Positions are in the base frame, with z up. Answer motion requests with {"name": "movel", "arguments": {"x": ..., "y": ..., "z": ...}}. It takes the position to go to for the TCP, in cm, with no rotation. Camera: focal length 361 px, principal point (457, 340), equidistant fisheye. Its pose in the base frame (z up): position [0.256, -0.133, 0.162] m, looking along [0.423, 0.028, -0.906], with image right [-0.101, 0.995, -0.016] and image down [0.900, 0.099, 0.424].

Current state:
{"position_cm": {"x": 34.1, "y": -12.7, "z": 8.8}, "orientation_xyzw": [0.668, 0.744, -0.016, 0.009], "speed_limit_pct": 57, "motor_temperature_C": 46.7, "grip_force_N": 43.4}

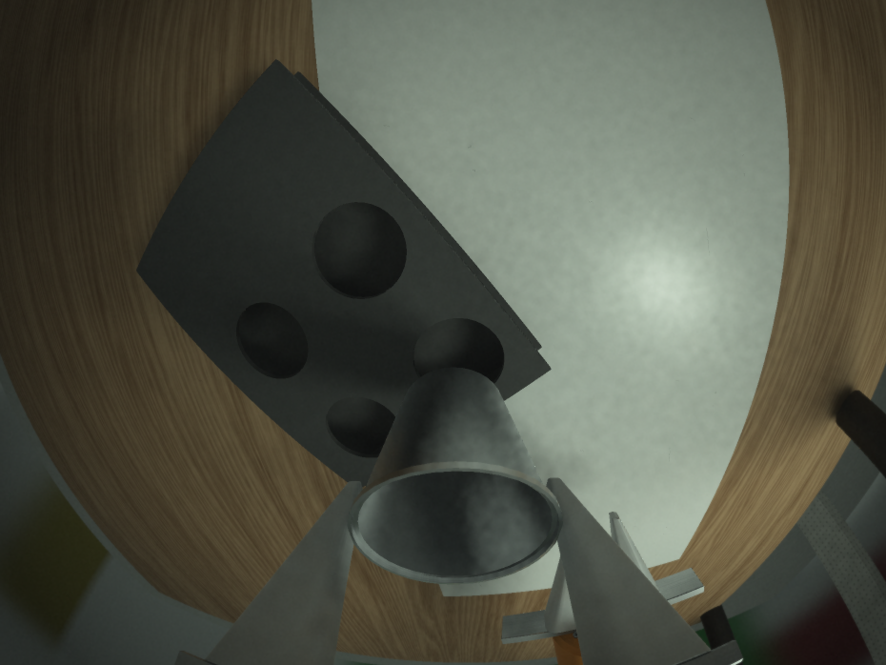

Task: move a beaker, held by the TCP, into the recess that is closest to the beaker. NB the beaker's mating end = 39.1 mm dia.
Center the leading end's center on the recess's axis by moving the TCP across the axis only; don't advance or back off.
{"name": "movel", "arguments": {"x": 33.4, "y": -12.6, "z": 8.8}}
